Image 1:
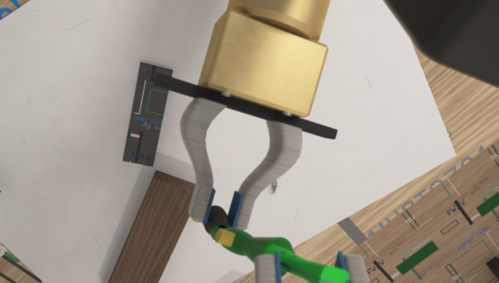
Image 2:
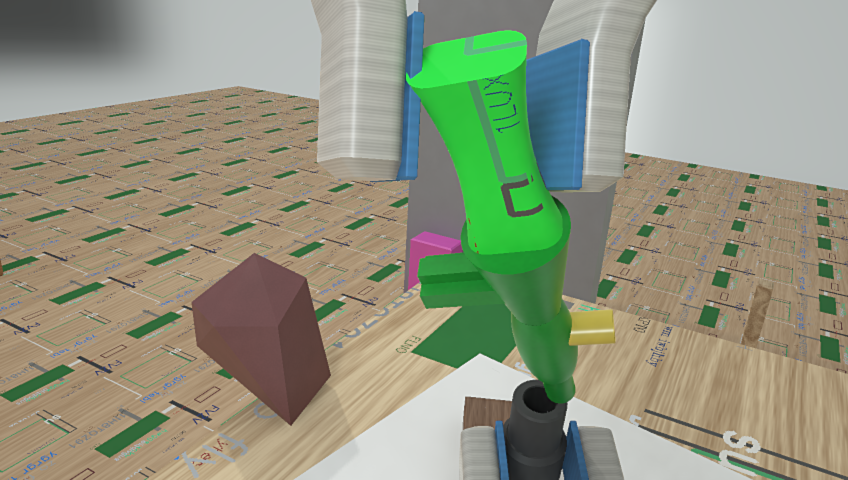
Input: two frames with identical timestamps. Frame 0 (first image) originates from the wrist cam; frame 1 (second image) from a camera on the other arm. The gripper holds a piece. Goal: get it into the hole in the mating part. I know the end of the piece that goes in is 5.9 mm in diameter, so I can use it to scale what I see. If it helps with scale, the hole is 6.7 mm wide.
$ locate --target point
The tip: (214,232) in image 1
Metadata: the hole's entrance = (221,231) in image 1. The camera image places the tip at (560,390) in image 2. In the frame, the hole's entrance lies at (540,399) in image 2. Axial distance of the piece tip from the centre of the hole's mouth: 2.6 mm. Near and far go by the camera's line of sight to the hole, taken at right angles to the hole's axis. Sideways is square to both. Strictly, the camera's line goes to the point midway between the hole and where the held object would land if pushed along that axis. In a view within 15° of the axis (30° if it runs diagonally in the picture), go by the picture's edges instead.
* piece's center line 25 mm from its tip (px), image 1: (242,243)
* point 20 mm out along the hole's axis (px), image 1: (229,247)
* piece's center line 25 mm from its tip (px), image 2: (541,323)
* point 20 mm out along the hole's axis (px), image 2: (552,328)
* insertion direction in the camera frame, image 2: [0.00, 0.80, 0.60]
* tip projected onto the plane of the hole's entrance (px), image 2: (559,399)
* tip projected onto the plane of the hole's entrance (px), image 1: (214,230)
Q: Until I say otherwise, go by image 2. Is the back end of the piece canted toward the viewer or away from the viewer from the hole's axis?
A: toward
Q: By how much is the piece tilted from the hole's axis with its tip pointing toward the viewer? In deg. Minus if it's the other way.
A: -16.5
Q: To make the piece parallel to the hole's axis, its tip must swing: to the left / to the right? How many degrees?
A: 12.6 deg left
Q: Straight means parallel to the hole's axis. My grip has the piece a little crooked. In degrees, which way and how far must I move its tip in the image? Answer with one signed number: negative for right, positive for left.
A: 12.6°
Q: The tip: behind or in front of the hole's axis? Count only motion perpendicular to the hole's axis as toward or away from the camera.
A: behind
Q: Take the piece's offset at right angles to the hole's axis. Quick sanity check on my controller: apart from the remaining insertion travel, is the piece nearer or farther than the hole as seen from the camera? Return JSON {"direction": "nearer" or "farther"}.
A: {"direction": "farther"}
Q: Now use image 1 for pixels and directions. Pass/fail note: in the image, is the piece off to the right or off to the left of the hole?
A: Off to the left
